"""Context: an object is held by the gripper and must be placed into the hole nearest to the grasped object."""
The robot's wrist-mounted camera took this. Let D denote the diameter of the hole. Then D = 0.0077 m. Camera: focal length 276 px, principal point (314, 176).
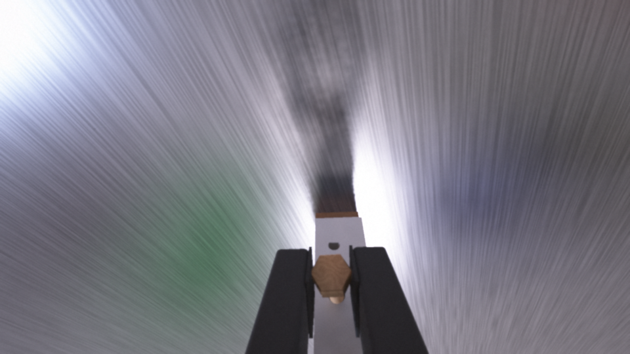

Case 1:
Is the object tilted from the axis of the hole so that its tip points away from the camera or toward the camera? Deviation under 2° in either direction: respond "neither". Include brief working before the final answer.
If it were straight, the object would be seen about 26° from end-on
It's seen about 16° from end-on
Its tail end leans 26 - 16 = 10° toward the camera, so its tip points away from the camera
=> away

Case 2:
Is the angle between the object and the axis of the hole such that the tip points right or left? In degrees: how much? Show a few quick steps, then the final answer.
Tip at (336, 295)
30 mm back along its center line: (330, 272)
If it were straight, that would be at (335, 258)
The difference has a component of 5.3 px left
At about 2.64 px/mm, that's 5.3 / 2.64 = 2.0 mm
Its tail end leans asin(2.0 / 30) = 4° that way, so its tip points right
=> 4° right

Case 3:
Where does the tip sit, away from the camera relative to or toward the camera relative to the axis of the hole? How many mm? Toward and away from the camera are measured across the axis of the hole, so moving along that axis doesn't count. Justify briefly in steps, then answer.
Tip at (336, 295), hole at (336, 295)
Gap along the axis ≈ 0.8 mm
Pushed straight in, it lands at (336, 296)
Its miss has a component of 1.6 px toward the camera
Scale that way ≈ 2.12 px/mm
Offset = 1.6 / 2.12 = 0.8 mm
=> 0.8 mm toward

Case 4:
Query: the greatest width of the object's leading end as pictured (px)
15

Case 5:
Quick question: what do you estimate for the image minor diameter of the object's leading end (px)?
15

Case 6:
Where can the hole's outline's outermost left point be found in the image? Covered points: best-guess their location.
(328, 295)

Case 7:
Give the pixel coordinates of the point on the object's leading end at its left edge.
(329, 295)

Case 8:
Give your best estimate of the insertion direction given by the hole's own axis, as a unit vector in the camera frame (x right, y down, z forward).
[0.06, 0.76, 0.64]

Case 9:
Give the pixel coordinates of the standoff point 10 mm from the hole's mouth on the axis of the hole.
(336, 284)

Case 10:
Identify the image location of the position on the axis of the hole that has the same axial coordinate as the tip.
(336, 294)
